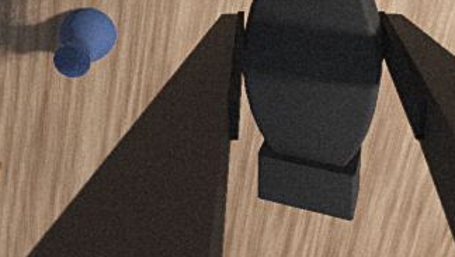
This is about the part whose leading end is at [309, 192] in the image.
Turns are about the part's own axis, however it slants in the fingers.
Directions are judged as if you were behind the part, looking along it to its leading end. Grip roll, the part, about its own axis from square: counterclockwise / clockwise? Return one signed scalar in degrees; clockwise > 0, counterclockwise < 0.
18

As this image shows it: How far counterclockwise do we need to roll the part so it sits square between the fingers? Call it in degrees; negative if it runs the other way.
18

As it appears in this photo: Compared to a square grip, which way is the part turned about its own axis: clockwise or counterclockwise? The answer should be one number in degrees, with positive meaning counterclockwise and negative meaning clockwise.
-18
